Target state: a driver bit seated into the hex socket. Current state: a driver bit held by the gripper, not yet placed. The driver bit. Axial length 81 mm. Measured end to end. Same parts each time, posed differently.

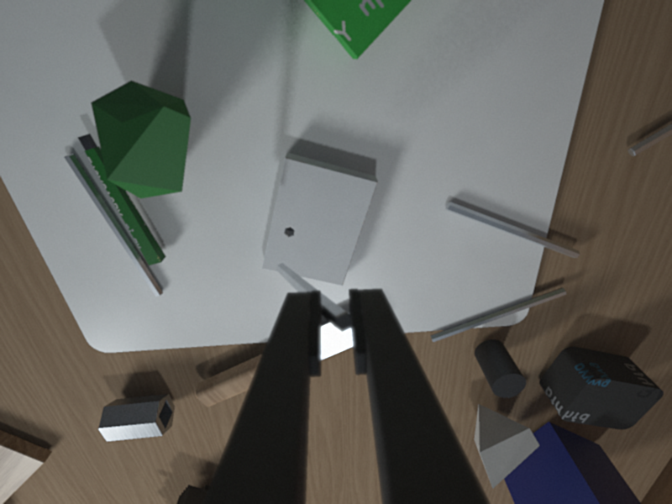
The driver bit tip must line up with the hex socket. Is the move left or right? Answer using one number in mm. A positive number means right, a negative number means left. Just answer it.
+0.4
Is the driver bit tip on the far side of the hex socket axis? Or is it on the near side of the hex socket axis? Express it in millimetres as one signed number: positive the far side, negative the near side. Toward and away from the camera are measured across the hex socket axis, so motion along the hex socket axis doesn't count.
+3.3
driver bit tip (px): (281, 268)
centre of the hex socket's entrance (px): (289, 231)
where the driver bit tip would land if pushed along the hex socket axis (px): (287, 237)

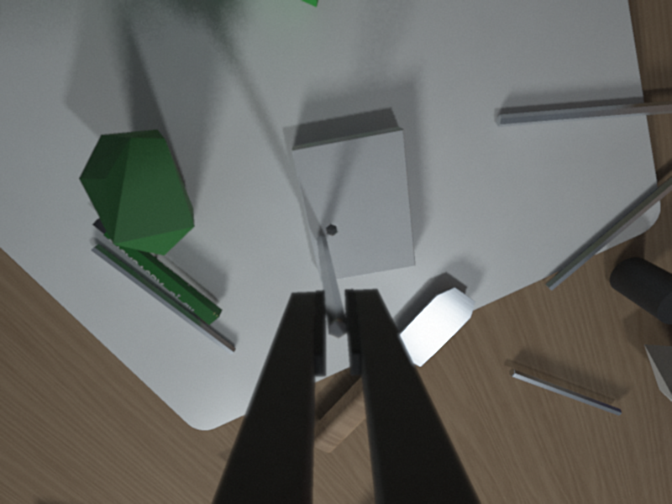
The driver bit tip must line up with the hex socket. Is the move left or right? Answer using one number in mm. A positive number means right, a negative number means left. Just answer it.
+4.6
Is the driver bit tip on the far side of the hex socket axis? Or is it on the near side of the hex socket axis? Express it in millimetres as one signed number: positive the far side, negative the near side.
+4.3
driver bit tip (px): (321, 240)
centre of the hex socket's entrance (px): (331, 229)
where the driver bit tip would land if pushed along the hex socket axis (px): (321, 239)
